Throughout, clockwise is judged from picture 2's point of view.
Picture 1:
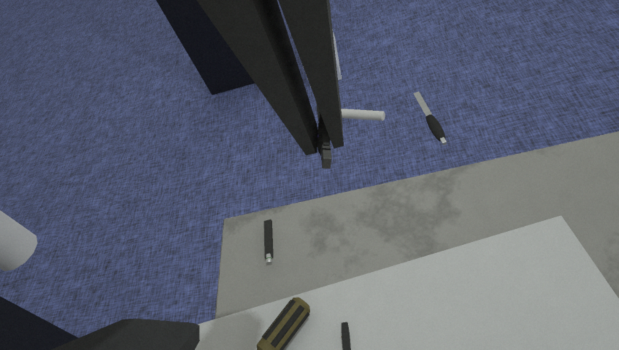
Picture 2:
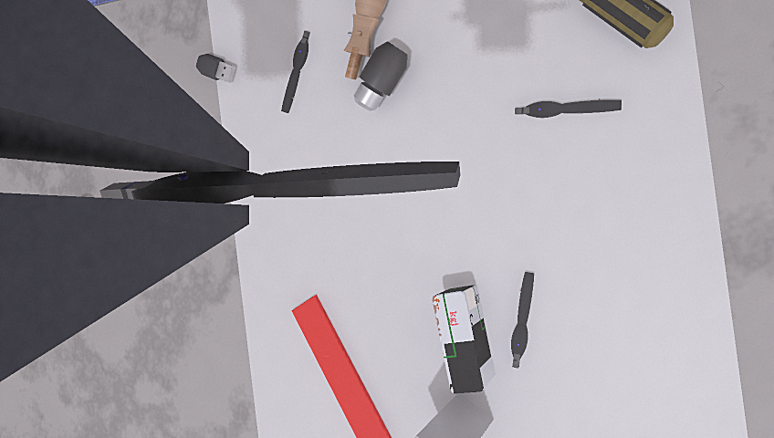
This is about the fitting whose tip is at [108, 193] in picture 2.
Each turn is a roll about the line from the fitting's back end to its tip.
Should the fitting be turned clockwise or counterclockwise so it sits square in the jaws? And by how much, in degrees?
22° clockwise
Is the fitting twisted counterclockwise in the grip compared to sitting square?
Yes
